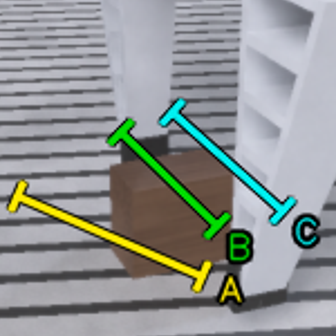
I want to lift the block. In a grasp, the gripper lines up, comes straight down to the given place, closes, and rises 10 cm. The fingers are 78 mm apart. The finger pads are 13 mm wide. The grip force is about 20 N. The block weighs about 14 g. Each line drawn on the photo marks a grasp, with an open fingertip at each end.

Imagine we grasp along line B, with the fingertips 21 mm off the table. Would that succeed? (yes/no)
yes
